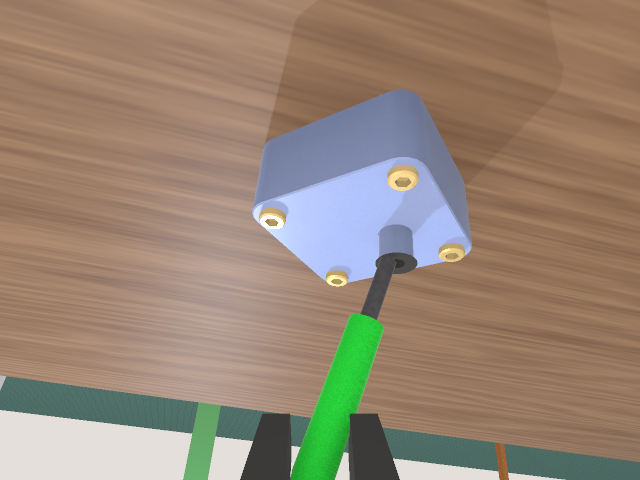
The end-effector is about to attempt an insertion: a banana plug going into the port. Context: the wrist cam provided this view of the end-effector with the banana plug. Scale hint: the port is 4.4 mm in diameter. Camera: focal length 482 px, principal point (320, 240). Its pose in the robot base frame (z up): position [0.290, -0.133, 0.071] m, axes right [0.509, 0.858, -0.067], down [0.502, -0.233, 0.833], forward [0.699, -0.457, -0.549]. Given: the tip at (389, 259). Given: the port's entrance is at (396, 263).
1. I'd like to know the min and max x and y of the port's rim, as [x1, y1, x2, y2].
[387, 259, 405, 268]

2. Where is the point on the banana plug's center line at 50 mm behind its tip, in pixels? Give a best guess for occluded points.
(314, 471)

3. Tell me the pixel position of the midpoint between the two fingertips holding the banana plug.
(320, 431)

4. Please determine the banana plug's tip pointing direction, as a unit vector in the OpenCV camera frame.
[0.36, -0.78, 0.51]

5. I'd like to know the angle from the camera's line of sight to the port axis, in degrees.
59.2°

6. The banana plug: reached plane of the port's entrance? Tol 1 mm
Yes

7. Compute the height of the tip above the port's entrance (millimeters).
0.6 mm

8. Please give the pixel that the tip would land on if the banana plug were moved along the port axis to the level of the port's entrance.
(388, 257)

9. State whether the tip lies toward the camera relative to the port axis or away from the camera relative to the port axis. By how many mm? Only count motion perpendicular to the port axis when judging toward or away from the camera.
Toward, 3.1 mm

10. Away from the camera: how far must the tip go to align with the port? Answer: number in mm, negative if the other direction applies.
3.1

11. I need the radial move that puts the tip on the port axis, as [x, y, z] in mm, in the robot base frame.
[3.5, 0.4, 0.0]

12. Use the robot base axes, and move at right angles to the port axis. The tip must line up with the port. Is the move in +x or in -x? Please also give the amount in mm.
+x, 3.5 mm

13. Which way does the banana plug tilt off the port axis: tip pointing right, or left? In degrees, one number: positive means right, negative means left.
16.8

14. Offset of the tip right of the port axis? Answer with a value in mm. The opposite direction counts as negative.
-1.7

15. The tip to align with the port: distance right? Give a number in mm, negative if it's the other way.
1.7

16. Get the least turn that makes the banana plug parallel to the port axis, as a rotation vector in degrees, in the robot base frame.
[-15, 8, 0]

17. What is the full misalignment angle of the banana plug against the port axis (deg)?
17.0°
